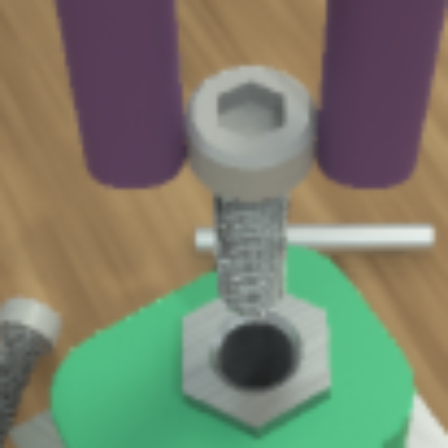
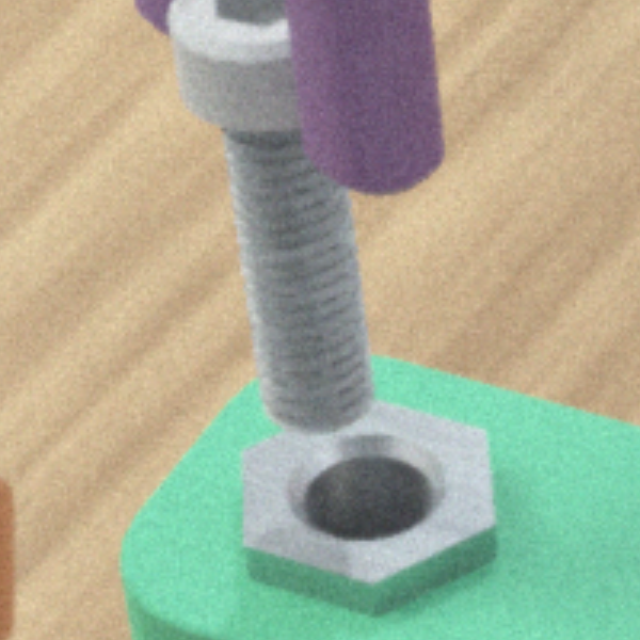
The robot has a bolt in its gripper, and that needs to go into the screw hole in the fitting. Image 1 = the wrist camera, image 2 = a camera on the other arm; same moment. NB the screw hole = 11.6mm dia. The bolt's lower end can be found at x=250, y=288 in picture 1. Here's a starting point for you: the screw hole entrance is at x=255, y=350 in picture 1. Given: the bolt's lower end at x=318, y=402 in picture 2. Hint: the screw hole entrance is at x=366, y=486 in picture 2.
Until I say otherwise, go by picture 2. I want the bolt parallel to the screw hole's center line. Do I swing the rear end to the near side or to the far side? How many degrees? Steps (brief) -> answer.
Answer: Lower end at x=318, y=402
30 mm back along its center line: x=278, y=105
If it were straight, that would be at x=286, y=114
The difference has a component of 10.9 px to the far side
At about 7.27 px/mm, that's 10.9 / 7.27 = 1.5 mm
Its rear end leans asin(1.5 / 30) = 3° that way, so its lower end points to the near side
So: 3 degrees to the near side
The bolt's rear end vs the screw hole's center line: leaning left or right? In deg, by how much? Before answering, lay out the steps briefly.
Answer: Lower end at x=318, y=402
30 mm back along its center line: x=278, y=105
If it were straight, that would be at x=286, y=114
The difference has a component of 7.0 px left
At about 12.44 px/mm, that's 7.0 / 12.44 = 0.6 mm
Its rear end leans asin(0.6 / 30) = 1° that way, so its lower end points right
So: 1 degree left
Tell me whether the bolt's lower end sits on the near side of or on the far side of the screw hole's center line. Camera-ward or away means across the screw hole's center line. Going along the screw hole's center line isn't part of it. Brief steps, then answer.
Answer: Picture 2: lower end at x=318, y=402, screw hole at x=366, y=486
Picture 1: lower end at x=250, y=288, screw hole at x=255, y=350
Let g be the gap along the axis, d the offset away from picture 2's camera, and s the offset to the right in picture 2
s ≈ -3.4 mm
In picture 2 it looks 7.6 mm out along the axis: 0.75 g + 0.66 d = 7.6
In picture 1 it looks 8.9 mm out along the axis: 0.48 g - 0.47 d - 0.74 s = 8.9
Solving: g = 11.6 mm, d = -1.7 mm
So: Near side
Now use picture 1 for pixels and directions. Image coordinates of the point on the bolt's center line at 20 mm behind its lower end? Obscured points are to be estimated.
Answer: x=250, y=208
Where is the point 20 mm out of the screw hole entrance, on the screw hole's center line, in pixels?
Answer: x=248, y=280
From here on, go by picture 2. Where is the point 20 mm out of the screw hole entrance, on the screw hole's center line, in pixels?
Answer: x=348, y=309
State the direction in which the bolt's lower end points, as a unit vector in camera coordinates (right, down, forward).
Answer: [0.08, 0.73, 0.67]
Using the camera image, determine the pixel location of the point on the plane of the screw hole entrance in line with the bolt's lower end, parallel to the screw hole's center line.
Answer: x=330, y=504
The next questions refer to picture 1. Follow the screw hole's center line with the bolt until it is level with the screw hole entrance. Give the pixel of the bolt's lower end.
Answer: x=254, y=328
